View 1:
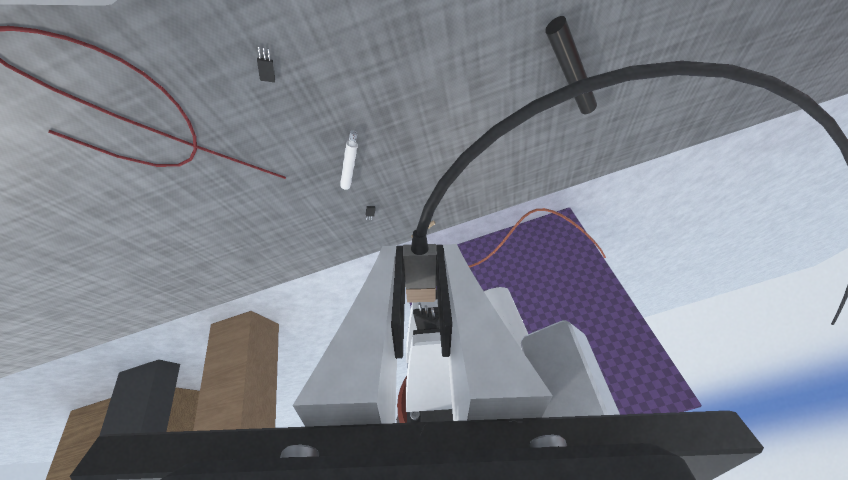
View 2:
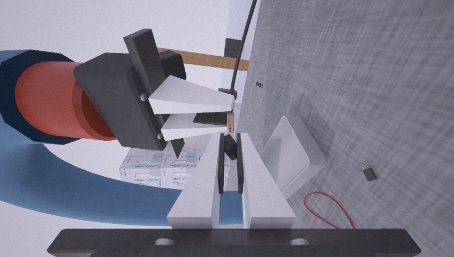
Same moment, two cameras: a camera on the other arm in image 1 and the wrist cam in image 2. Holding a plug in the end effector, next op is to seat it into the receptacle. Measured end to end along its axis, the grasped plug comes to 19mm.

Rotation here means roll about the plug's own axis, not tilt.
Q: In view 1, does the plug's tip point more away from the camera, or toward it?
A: Toward

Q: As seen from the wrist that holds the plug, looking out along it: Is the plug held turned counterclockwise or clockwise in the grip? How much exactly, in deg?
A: 30° counterclockwise

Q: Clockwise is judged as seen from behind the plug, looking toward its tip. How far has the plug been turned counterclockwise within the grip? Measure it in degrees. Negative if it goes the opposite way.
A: +30

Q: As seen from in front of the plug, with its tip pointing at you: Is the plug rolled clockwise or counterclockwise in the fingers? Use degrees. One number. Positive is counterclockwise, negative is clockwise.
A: -30
